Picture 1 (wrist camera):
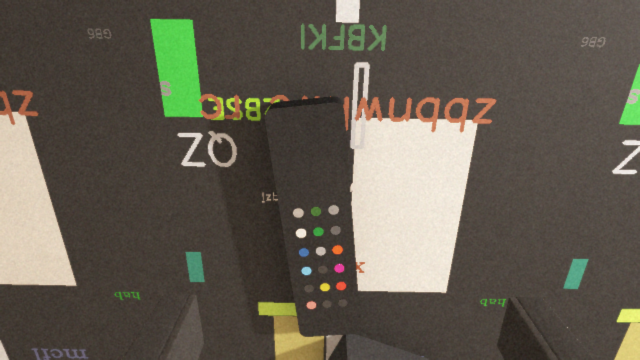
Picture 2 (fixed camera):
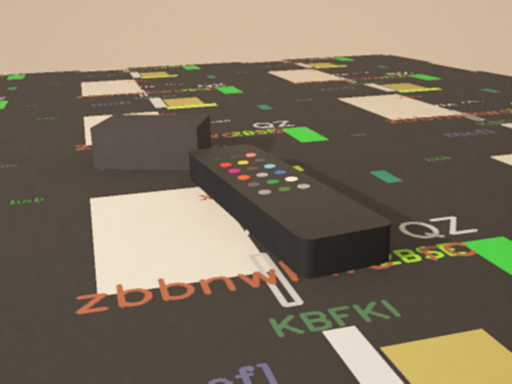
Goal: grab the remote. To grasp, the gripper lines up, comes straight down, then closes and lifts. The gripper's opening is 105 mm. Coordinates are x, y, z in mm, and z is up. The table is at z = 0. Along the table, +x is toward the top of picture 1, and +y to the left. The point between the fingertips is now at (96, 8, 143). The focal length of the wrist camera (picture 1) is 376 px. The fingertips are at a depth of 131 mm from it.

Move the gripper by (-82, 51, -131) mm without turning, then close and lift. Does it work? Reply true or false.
false

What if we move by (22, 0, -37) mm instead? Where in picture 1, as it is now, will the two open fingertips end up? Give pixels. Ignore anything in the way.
(220, 213) and (473, 214)

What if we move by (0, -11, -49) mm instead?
(256, 242) and (481, 244)

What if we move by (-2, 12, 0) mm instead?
(166, 324) and (464, 326)

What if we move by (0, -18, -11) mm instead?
(256, 297) and (536, 299)
